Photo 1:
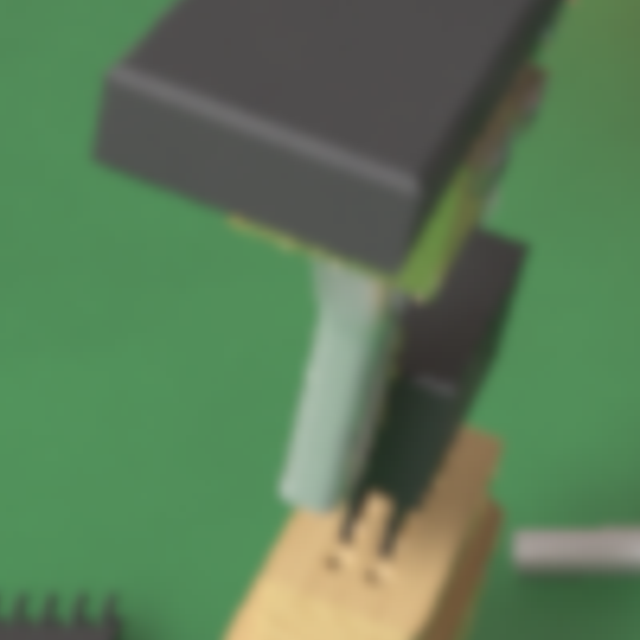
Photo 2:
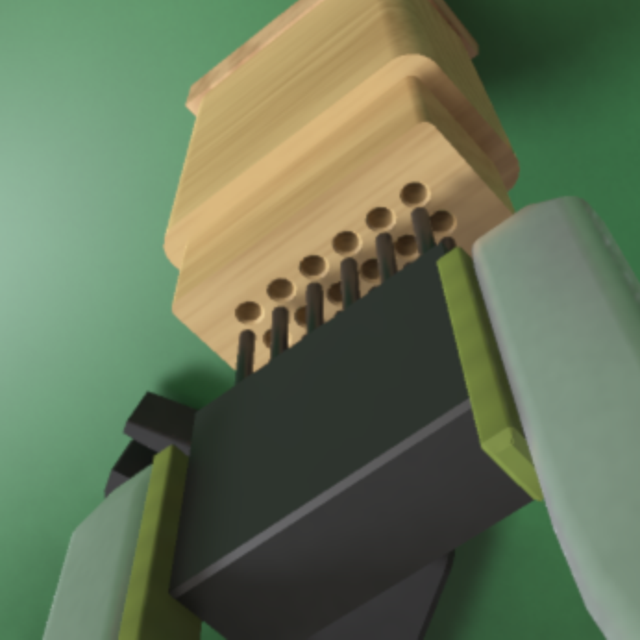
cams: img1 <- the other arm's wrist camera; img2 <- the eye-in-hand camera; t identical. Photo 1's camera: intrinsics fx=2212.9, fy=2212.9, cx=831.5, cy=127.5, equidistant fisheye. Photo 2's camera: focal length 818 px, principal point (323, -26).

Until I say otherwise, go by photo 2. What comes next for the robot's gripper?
It's lined up and straight, so guide it straight in.
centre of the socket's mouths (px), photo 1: (391, 506)
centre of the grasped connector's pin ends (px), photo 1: (397, 483)
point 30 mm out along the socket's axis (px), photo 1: (468, 227)
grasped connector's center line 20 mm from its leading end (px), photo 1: (447, 300)
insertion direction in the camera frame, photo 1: [-0.31, 0.82, 0.49]
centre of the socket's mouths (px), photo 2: (344, 268)
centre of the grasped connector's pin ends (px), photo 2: (345, 290)
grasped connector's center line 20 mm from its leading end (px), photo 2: (362, 534)
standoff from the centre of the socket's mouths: 2.7 mm
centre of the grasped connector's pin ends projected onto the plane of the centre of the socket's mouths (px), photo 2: (344, 268)
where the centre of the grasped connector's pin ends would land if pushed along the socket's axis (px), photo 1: (391, 506)
